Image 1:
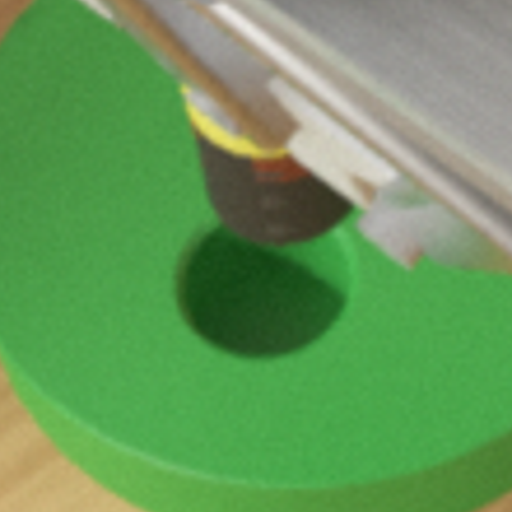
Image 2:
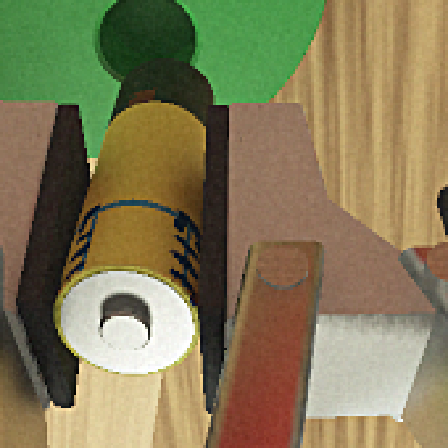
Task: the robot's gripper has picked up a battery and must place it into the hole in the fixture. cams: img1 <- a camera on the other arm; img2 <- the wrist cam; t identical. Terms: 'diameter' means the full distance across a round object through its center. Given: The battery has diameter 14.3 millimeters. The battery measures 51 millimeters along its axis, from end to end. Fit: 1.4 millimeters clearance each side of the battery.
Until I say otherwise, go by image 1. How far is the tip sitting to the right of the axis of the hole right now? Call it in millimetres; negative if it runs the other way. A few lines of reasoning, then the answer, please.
Tip at (285, 179), hole at (266, 277)
Gap along the axis ≈ 24.4 mm
Pushed straight in, it lands at (305, 307)
Its miss has a component of 33.0 px to the right
Scale that way ≈ 9.94 px/mm
Offset = 33.0 / 9.94 = 3.3 mm
=> +3.3
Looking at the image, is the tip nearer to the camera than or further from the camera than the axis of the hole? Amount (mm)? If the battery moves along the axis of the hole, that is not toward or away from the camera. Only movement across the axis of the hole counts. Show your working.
Image 1: tip at (285, 179), hole at (266, 277)
Image 2: tip at (166, 102), hole at (146, 40)
Let g be the gap along the axis, d the offset away from image 1's camera, and s the offset to the right in image 1
s ≈ 3.3 mm
In image 1 it looks 8.3 mm out along the axis: 0.49 g + 0.87 d - 0.01 s = 8.3
In image 2 it looks 7.8 mm out along the axis: 0.38 g - 0.34 d - 0.86 s = 7.8
Solving: g = 24.3 mm, d = -4.1 mm
=> 4.1 mm nearer
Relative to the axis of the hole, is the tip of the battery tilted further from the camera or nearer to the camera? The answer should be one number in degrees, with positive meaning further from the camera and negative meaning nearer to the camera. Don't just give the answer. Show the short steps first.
Tip at (285, 179)
10 mm back along its center line: (276, 117)
If it were straight, that would be at (275, 118)
The difference has a component of 0.3 px further from the camera
At about 9.66 px/mm, that's 0.3 / 9.66 = 0.0 mm
Its back end leans asin(0.0 / 10) = 0° that way
=> 0
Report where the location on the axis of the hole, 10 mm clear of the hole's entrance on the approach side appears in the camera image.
(257, 227)
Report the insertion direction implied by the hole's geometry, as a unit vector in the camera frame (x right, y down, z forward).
[0.01, 0.53, 0.85]
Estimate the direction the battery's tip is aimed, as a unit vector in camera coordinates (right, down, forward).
[0.01, 0.53, 0.85]
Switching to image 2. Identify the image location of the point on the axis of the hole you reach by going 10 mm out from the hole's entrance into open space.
(140, 63)
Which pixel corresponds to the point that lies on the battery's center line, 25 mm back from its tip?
(150, 190)
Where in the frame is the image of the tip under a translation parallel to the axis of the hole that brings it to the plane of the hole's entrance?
(178, 41)
